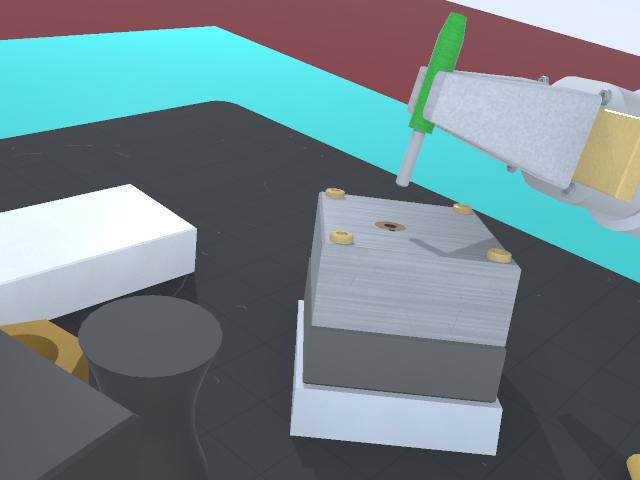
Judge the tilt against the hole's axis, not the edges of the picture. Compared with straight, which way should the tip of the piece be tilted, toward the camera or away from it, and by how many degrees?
Away from the camera, 4°
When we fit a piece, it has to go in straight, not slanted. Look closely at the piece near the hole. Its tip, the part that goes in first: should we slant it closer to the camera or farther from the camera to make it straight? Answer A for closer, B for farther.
B
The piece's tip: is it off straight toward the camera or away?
Toward, by 4°.
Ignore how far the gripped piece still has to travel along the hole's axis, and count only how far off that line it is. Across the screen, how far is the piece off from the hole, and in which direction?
1.4 mm to the right
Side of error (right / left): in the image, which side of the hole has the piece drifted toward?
Right
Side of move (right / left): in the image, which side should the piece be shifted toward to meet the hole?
Left
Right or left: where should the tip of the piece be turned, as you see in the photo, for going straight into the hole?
right
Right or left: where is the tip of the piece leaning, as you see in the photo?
left
